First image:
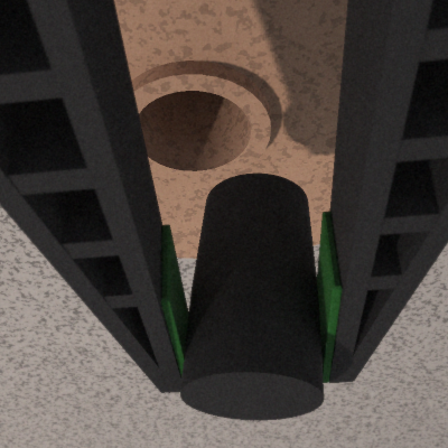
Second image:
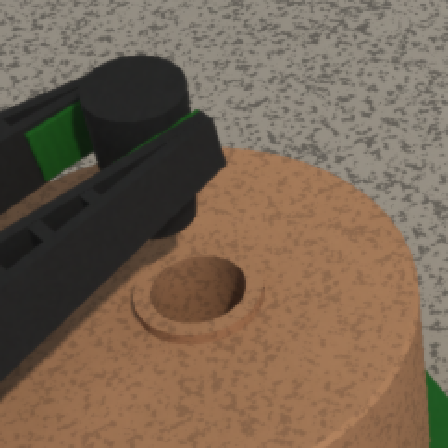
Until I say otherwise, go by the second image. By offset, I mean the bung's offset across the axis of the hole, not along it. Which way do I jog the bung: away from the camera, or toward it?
toward
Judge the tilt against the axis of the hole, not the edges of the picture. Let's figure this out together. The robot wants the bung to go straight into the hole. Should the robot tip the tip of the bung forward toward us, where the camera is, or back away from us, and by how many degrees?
Forward toward us, 3 degrees.
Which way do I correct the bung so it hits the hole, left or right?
right
